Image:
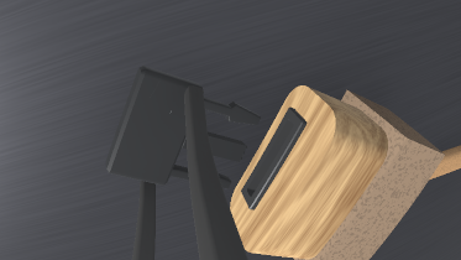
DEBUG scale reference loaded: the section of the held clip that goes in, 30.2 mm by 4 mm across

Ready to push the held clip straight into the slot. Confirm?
No. Twist the held clip 8° clockwise, as seen from its rear end. Move the held clip 1 mm closer to the camera. Then guide it straight in.
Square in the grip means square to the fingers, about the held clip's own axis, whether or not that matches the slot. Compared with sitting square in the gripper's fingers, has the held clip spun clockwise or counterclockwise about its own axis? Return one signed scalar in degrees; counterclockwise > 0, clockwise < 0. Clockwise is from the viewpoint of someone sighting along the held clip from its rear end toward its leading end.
+27
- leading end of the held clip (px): (242, 151)
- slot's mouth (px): (269, 159)
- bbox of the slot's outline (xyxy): [246, 118, 294, 197]
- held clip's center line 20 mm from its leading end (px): (188, 137)
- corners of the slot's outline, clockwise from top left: (288, 118), (294, 124), (250, 197), (246, 189)
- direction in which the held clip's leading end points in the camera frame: [0.91, 0.28, 0.31]
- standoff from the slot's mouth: 11 mm
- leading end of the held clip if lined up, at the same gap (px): (243, 151)
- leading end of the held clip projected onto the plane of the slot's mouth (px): (268, 159)
